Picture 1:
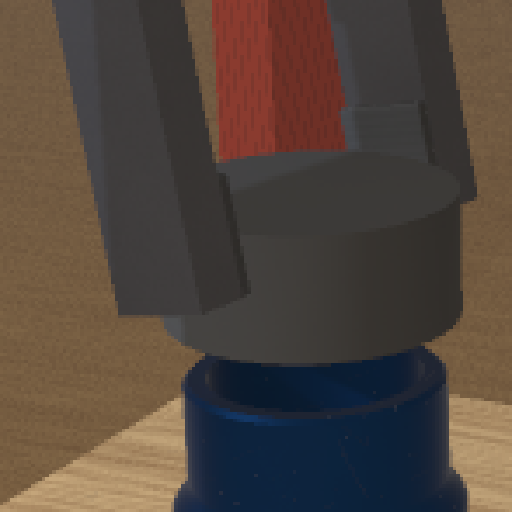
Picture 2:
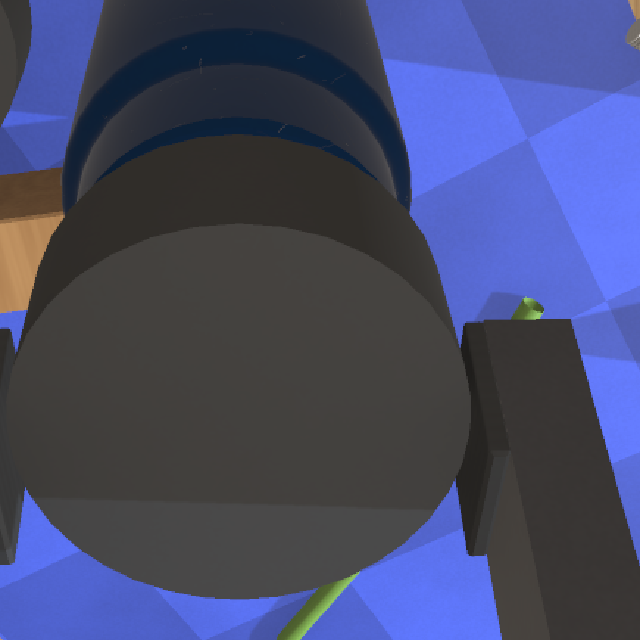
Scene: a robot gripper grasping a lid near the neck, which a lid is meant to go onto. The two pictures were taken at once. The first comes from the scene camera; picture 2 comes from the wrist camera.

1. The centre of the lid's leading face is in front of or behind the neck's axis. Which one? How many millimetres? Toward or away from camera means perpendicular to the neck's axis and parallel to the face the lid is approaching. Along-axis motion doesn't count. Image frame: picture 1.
0 mm
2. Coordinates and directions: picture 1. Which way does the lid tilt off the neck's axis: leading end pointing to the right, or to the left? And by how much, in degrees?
0 degrees
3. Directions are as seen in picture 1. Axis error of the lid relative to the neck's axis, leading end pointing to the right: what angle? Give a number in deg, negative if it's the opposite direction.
0
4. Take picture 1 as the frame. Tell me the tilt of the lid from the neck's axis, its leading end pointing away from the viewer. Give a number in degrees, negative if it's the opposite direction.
0
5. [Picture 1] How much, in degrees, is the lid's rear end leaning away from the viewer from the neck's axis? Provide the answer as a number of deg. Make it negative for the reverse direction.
0
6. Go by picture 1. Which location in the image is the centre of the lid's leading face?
[313, 313]
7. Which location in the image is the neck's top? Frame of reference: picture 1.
[314, 372]
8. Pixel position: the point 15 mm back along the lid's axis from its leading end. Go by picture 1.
[309, 232]
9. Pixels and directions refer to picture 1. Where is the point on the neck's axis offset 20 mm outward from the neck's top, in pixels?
[310, 264]
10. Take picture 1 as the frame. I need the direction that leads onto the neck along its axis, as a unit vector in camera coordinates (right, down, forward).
[0.03, 0.96, 0.29]
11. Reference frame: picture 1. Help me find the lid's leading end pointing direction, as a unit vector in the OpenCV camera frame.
[0.02, 0.95, 0.30]
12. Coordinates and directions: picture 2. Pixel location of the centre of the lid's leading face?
[238, 327]
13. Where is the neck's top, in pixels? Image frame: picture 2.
[238, 285]
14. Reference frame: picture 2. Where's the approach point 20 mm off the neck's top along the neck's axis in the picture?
[238, 368]
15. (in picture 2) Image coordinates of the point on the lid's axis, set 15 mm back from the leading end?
[239, 394]
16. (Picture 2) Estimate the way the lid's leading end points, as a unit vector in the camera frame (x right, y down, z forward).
[-0.03, -0.60, 0.80]
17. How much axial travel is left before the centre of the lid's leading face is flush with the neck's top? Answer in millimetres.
11 mm
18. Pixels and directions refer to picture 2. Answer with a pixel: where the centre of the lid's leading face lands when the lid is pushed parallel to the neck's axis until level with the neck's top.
[238, 283]
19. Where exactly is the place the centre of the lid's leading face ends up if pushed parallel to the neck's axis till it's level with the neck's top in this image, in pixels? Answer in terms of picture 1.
[315, 372]
